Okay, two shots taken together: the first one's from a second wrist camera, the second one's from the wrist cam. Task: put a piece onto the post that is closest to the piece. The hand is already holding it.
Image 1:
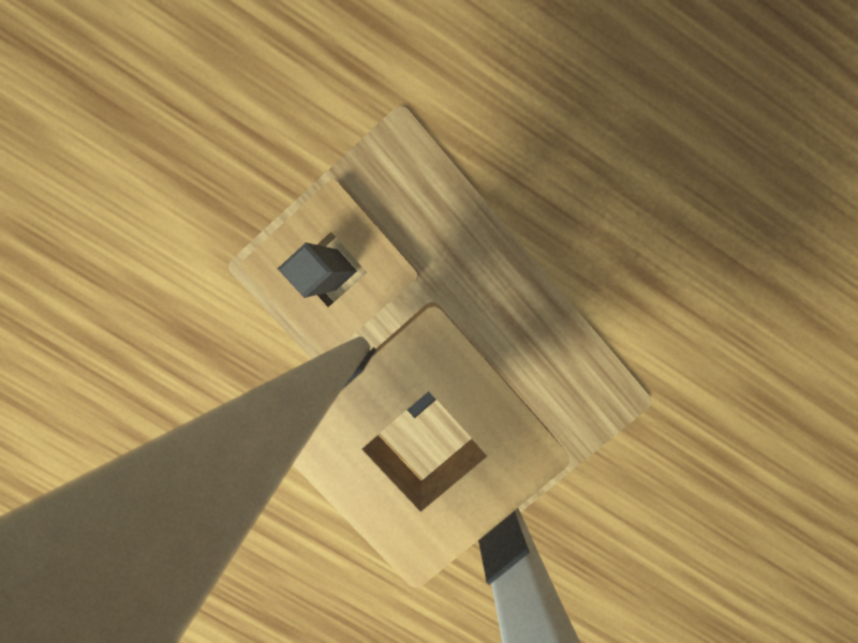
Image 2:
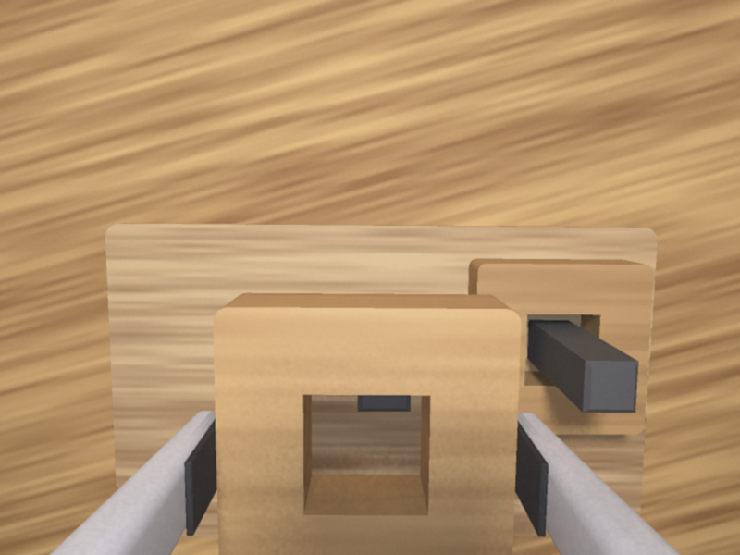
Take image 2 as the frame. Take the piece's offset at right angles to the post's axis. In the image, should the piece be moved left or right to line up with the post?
Right

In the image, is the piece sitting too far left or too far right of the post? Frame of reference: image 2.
Left
